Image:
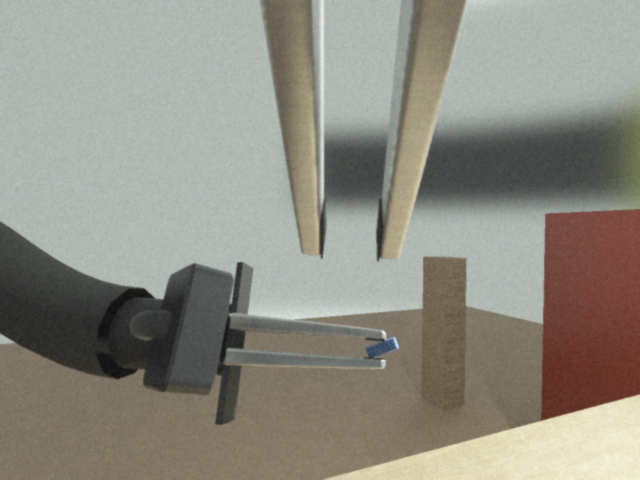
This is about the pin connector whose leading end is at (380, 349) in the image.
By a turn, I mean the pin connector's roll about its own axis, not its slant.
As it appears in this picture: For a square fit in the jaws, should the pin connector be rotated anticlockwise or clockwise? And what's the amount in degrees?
Clockwise, 22 degrees

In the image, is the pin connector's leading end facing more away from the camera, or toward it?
Toward
